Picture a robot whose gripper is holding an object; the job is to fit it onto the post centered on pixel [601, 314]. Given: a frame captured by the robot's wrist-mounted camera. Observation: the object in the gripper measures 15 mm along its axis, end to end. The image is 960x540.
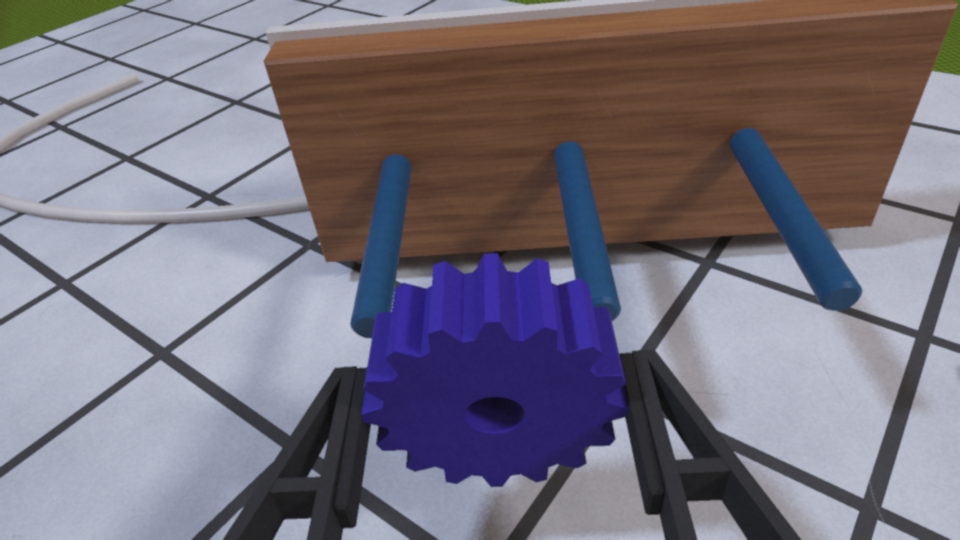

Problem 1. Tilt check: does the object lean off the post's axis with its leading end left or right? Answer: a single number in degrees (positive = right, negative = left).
0.0
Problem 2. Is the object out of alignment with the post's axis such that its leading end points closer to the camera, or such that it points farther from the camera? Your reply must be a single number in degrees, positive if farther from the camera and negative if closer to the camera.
0.0
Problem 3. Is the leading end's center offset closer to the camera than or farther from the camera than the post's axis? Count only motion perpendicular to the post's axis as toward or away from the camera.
closer
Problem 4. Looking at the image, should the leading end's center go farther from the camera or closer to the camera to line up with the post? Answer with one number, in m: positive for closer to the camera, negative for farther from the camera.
-0.0048
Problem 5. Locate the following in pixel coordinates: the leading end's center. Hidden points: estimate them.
[493, 346]
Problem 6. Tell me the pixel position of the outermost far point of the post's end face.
[602, 324]
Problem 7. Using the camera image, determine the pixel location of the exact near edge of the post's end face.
[601, 303]
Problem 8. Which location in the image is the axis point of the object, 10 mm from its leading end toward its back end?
[494, 392]
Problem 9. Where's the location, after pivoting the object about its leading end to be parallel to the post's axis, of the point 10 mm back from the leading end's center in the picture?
[494, 392]
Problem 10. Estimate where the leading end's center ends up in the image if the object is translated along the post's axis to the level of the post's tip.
[492, 307]
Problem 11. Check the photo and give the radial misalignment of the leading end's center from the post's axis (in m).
0.0206 m
